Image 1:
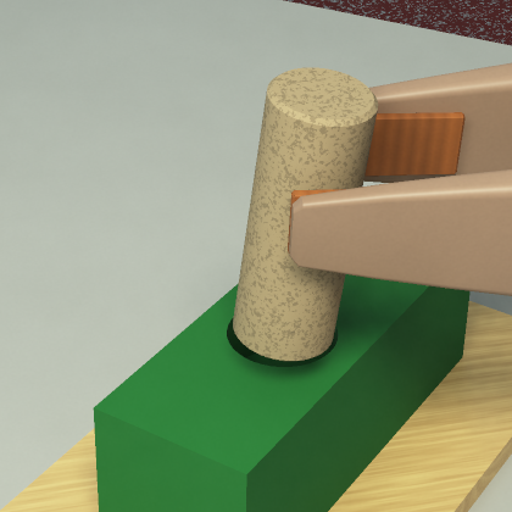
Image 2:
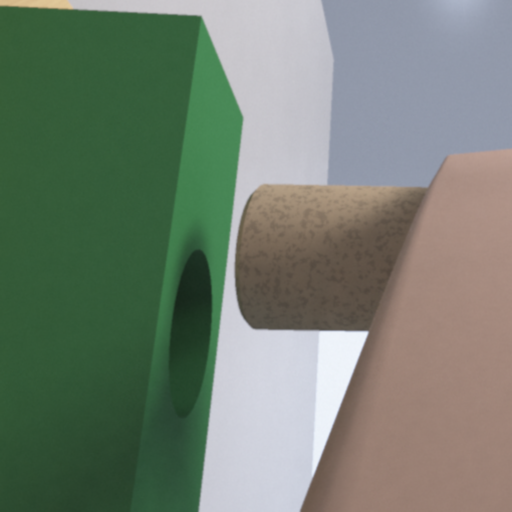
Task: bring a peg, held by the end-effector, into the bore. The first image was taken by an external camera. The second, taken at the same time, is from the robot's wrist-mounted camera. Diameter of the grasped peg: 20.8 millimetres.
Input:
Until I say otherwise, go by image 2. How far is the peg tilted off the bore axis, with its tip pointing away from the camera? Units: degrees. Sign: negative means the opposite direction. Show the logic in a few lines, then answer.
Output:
If it were straight, the peg would be seen about 80° from end-on
It's seen about 74° from end-on
Its back end leans 80 - 74 = 6° towards the camera, so its tip points away from the camera
Answer: 6

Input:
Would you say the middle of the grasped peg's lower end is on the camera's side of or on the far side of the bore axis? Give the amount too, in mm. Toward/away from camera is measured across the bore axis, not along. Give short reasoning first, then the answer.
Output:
Image 2: tip at (255, 255), bore at (192, 331)
Image 1: tip at (282, 331), bore at (282, 332)
Let g be the gap along the axis, d the offset away from image 2's camera, and s the offset downward in image 2
s ≈ -10.9 mm
In image 2 it looks 7.6 mm out along the axis: 0.97 g + 0.23 d + 0.01 s = 7.6
In image 1 it looks 0.0 mm across the axis (right is positive): -0.94 d + 0.34 s = 0.0
Solving: g = 8.9 mm, d = -3.9 mm
Answer: camera's side, 3.9 mm
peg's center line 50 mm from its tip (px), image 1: (318, 122)
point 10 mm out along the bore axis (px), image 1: (283, 294)
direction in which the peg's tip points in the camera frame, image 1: [-0.15, 0.81, 0.56]
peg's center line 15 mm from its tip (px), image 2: (358, 257)
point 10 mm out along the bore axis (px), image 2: (263, 332)
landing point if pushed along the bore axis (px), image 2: (192, 254)
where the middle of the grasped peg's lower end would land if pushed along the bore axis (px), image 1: (281, 366)

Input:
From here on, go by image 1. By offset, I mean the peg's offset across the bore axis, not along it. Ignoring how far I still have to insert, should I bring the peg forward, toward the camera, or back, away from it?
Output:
I should bring it back.

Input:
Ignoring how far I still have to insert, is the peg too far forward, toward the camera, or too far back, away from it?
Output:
It's too far forward.
